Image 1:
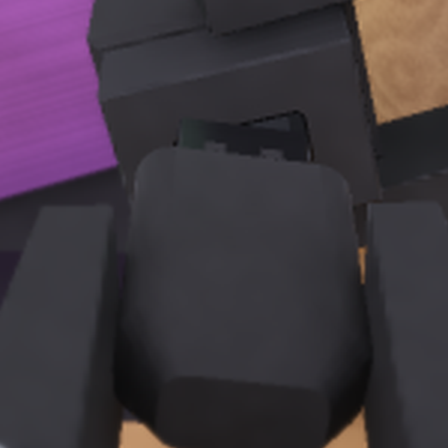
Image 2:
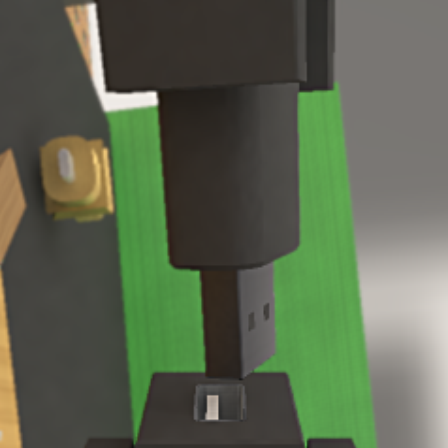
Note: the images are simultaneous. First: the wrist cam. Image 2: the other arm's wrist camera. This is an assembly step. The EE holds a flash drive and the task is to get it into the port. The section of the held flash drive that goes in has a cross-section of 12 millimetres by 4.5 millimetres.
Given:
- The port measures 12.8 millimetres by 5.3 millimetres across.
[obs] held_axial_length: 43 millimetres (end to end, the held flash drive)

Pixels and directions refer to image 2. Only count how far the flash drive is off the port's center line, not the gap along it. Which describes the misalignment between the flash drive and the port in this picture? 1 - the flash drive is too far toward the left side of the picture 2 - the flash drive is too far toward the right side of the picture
2

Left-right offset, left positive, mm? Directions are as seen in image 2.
-2.5 mm

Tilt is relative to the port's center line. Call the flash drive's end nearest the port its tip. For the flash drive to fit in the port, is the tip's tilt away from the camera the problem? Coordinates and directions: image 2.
No

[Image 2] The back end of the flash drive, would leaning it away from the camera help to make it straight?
No

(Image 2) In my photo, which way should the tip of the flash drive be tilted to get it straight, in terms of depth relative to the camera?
Away from the camera

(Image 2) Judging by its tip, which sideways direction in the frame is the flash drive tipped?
Right
